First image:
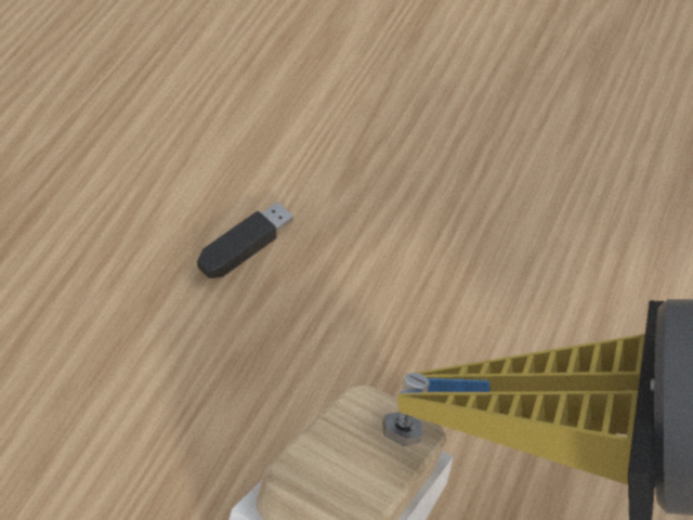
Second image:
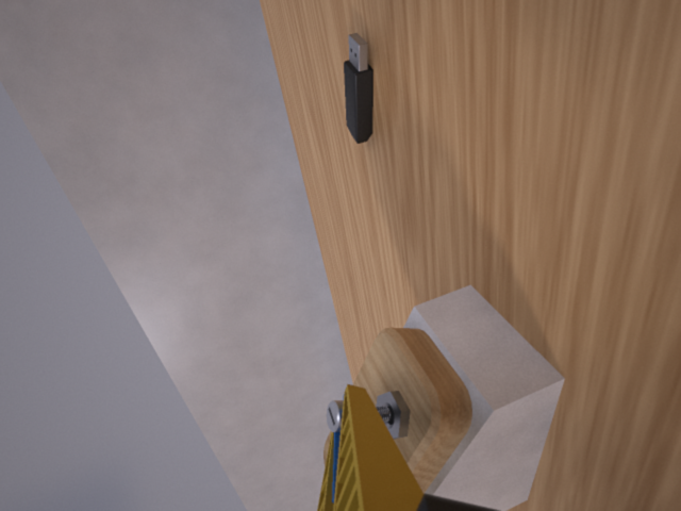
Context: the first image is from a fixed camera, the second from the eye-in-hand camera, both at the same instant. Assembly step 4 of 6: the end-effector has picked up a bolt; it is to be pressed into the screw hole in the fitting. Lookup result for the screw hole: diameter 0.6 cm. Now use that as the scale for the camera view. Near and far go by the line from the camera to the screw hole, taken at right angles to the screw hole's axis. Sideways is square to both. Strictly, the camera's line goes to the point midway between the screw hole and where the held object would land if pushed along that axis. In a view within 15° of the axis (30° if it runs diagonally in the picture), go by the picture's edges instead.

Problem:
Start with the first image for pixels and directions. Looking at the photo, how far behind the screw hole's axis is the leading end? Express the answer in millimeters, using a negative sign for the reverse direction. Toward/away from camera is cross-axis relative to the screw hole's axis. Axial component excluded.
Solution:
1
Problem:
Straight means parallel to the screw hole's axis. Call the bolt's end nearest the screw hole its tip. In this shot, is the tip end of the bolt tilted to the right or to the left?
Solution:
It's tilted to the right.
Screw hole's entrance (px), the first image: (404, 424)
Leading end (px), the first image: (403, 423)
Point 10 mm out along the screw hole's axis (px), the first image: (412, 404)
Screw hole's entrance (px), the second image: (387, 415)
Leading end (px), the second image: (386, 413)
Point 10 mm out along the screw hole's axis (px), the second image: (361, 417)
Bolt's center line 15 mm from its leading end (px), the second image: (347, 415)
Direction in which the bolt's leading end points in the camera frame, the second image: [0.90, 0.12, 0.41]
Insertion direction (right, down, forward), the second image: [0.88, 0.11, 0.46]
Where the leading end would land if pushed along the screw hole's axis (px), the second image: (387, 413)
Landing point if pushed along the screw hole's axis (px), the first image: (403, 423)
